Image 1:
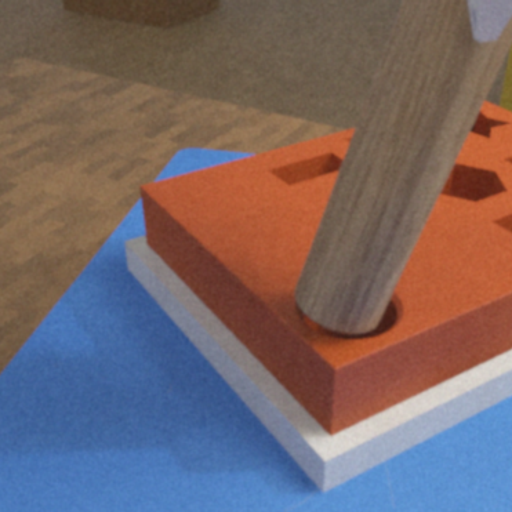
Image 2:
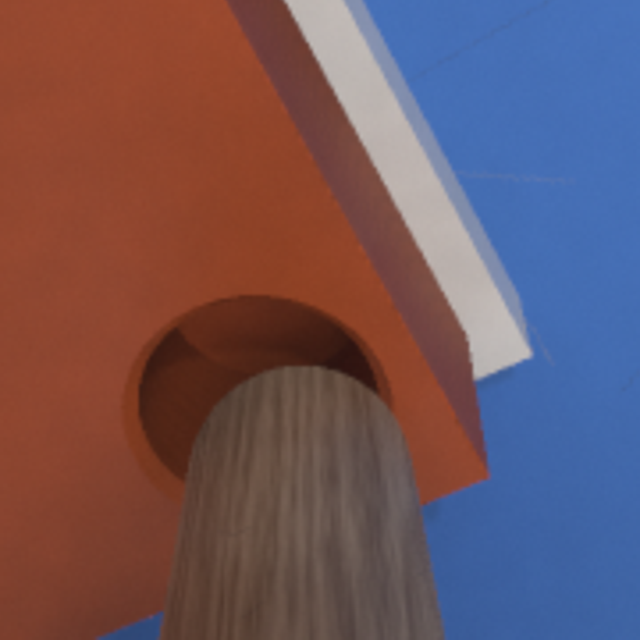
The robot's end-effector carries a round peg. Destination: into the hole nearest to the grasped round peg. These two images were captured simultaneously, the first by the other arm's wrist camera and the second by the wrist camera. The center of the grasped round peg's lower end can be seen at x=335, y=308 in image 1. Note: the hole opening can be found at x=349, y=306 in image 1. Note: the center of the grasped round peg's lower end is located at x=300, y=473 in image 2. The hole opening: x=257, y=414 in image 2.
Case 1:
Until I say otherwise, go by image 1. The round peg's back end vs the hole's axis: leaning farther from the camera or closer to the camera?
Farther
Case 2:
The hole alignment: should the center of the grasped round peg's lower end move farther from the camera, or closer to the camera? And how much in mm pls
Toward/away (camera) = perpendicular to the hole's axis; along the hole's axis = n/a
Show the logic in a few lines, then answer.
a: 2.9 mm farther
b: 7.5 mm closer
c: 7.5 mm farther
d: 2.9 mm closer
Image 1: tip at x=335, y=308, hole at x=349, y=306
Image 2: tip at x=300, y=473, hole at x=257, y=414
Let g be the gap along the axis, d the offset away from image 1's camera, and s the offset to the right in image 1
s ≈ -4.9 mm
In image 1 it looks -1.1 mm out along the axis: 0.81 g + 0.58 d + 0.01 s = -1.1
In image 2 it looks 6.7 mm across the axis (right is positive): -0.99 d + 0.14 s = 6.7
Solving: g = 4.0 mm, d = -7.5 mm
Final answer: c
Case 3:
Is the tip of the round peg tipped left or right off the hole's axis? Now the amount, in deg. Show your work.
Tip at x=335, y=308
50 mm back along its center line: x=388, y=183
If it were straight, that would be at x=343, y=177
The difference has a component of 45.5 px right
At about 3.25 px/mm, that's 45.5 / 3.25 = 14.0 mm
Its back end leans asin(14.0 / 50) = 16° that way, so its tip points left
Final answer: Left, 16 degrees
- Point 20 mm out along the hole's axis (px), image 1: x=352, y=259
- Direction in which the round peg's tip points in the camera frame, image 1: [-0.28, 0.76, 0.59]
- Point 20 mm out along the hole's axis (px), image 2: x=249, y=526
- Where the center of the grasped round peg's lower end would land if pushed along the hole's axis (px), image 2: x=301, y=452
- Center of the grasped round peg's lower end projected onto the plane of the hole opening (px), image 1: x=334, y=317
